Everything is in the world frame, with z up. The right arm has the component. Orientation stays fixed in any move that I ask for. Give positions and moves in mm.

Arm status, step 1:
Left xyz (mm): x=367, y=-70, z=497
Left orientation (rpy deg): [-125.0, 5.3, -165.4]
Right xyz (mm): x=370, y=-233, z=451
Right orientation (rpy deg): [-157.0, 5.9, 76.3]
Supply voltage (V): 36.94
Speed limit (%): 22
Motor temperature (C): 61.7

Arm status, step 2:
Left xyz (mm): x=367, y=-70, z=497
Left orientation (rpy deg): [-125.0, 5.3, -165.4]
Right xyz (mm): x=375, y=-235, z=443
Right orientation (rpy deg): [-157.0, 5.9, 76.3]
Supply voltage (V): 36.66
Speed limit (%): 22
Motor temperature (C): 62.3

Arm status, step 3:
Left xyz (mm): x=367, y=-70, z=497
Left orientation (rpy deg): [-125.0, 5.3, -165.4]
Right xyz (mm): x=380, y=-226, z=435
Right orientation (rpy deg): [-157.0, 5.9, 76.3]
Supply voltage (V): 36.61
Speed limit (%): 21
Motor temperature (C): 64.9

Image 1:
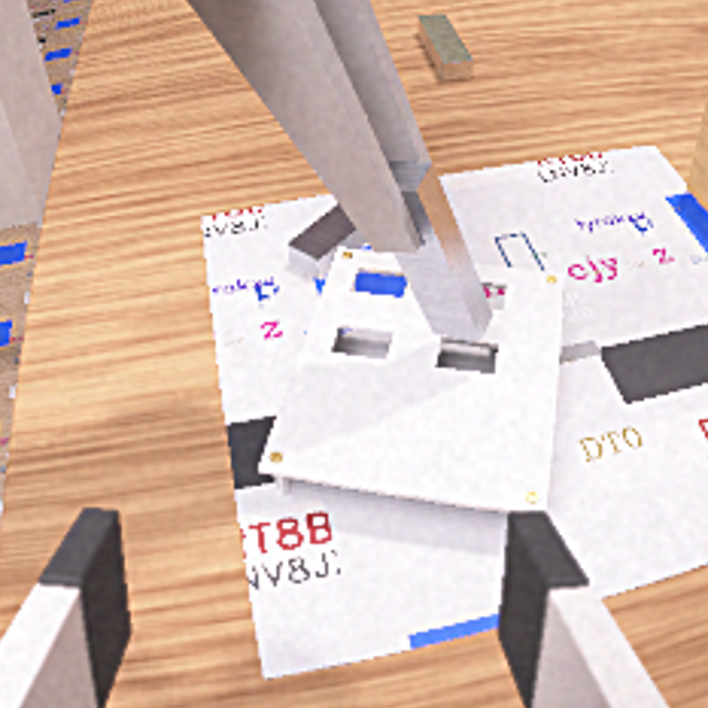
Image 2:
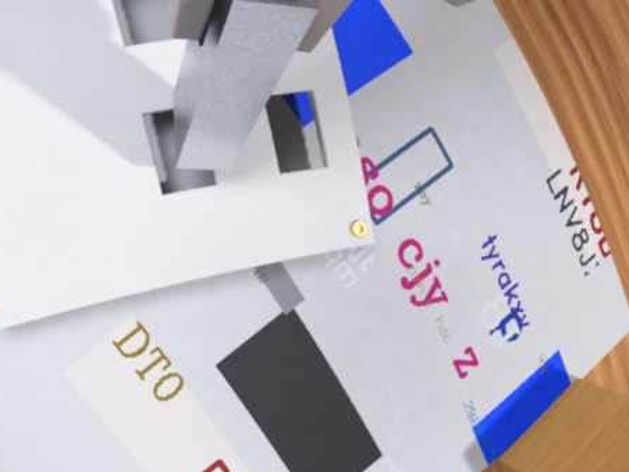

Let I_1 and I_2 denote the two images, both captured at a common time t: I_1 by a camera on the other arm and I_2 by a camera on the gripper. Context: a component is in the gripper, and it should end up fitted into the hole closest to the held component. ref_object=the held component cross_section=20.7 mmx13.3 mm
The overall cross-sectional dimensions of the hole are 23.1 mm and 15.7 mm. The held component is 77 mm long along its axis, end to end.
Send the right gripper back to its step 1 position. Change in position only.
x=-10, y=-7, z=16
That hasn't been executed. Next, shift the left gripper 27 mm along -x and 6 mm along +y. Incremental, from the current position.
x=-27, y=6, z=0
